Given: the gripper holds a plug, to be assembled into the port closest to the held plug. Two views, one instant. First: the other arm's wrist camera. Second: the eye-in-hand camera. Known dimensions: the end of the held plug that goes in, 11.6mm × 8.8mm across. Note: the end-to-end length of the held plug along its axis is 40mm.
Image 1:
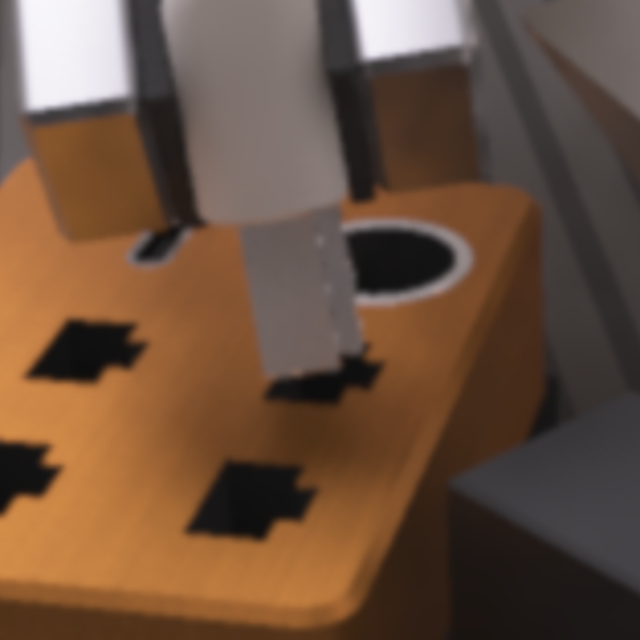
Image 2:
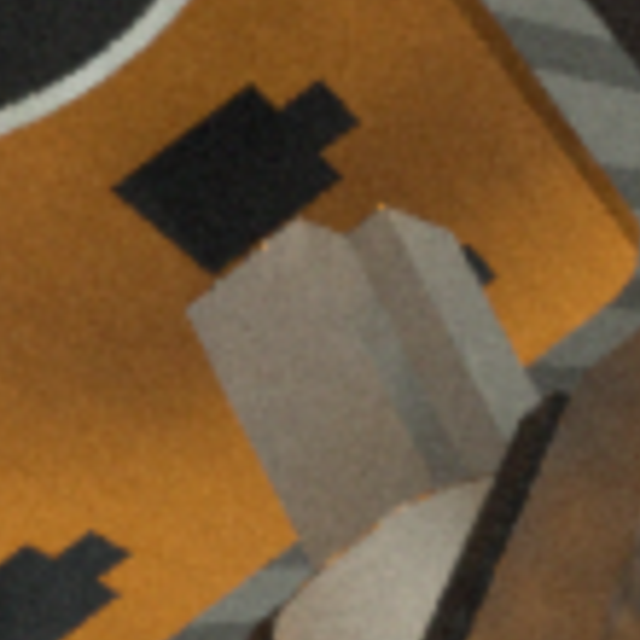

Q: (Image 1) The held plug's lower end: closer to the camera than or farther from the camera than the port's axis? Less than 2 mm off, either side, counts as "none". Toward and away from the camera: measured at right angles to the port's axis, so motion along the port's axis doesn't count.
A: closer
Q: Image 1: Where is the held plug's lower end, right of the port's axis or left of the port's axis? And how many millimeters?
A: left, 1.3 mm
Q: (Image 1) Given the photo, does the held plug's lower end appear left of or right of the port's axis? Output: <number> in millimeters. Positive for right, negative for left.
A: -1.3
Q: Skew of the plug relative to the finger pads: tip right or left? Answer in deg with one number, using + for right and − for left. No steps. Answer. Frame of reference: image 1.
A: 0
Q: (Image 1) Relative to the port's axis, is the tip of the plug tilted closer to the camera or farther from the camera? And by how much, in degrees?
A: closer, 9 degrees
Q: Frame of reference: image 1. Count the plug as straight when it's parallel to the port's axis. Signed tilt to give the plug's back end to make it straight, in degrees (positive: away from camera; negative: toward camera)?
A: -9°
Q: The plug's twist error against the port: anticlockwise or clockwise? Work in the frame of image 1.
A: The twist error is anticlockwise.
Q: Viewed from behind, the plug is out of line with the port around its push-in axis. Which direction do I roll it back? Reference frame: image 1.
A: Clockwise
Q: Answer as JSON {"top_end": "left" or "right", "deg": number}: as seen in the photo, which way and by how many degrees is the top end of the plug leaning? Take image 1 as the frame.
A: {"top_end": "left", "deg": 6}
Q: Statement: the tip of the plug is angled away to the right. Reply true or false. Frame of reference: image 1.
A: true
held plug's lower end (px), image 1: [302, 352]
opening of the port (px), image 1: [317, 370]
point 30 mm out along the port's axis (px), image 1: [299, 69]
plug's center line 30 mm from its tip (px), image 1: [245, 29]
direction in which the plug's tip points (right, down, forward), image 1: [0.12, 0.94, 0.32]
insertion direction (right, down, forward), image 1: [0.00, 0.89, 0.45]
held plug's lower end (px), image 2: [324, 290]
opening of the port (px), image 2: [231, 183]
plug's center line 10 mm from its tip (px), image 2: [419, 476]
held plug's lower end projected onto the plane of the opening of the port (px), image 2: [267, 215]
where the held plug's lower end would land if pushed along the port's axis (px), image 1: [304, 394]
